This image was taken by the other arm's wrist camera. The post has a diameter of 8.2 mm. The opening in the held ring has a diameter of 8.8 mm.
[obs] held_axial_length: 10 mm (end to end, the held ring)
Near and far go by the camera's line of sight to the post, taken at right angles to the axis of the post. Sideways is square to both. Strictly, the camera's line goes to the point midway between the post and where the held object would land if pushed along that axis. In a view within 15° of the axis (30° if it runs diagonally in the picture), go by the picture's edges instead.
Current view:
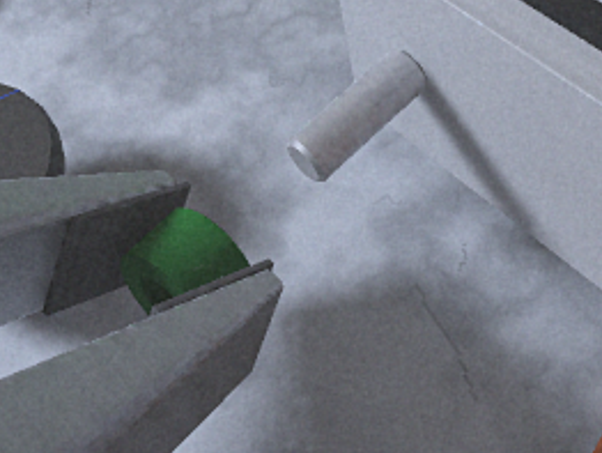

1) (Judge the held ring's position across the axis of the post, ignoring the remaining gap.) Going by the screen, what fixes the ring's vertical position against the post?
Bring it higher
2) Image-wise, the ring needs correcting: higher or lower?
Higher
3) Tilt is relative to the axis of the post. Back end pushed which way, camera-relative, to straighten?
Away from the camera.
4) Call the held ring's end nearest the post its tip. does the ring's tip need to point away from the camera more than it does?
no
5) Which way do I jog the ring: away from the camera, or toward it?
toward
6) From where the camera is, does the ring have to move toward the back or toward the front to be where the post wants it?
front
